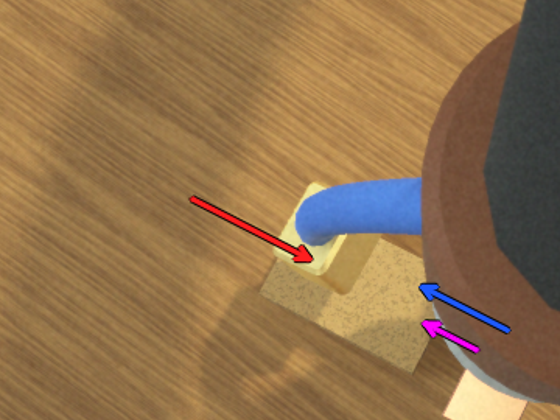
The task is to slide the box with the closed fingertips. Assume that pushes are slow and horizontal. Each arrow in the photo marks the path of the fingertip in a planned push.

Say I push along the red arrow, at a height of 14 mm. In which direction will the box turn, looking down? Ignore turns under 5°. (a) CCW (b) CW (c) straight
c
